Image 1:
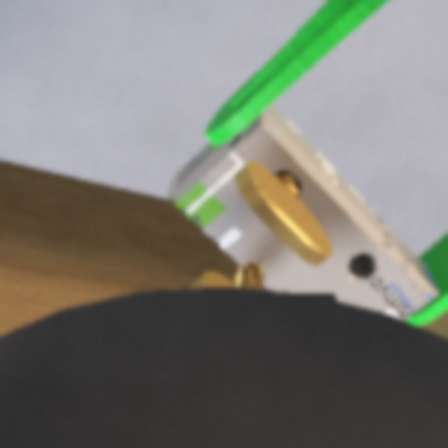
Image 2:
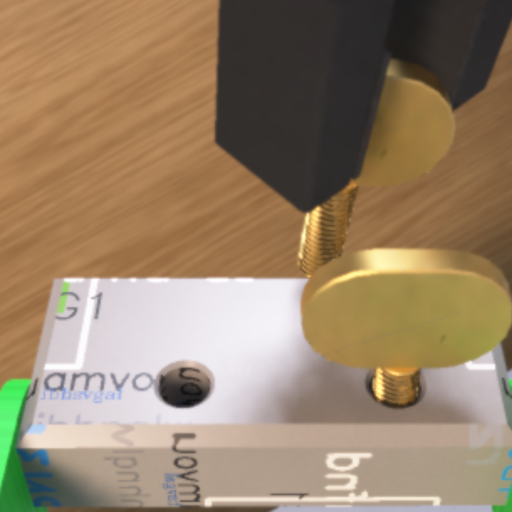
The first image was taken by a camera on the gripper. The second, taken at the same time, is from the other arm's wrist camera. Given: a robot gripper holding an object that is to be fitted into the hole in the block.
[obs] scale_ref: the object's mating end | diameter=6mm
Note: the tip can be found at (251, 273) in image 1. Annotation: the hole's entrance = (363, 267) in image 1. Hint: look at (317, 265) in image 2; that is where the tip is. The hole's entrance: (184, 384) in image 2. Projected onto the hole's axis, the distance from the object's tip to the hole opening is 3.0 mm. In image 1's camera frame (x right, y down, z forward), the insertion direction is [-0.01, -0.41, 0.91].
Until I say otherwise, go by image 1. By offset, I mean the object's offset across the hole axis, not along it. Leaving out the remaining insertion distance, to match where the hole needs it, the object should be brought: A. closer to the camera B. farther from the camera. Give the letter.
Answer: B
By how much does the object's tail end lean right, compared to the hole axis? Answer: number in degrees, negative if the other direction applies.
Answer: -1
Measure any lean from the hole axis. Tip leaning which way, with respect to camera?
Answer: Away from the camera.
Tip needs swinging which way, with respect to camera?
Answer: Toward the camera.
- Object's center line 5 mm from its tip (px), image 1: (250, 282)
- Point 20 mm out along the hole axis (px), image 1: (375, 313)
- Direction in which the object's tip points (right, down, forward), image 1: [0.02, -0.29, 0.96]
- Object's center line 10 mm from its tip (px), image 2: (328, 217)
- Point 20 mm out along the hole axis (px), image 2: (174, 278)
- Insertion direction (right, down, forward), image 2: [-0.02, 0.73, 0.68]
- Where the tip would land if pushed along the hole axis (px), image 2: (316, 279)
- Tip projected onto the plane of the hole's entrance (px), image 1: (251, 267)
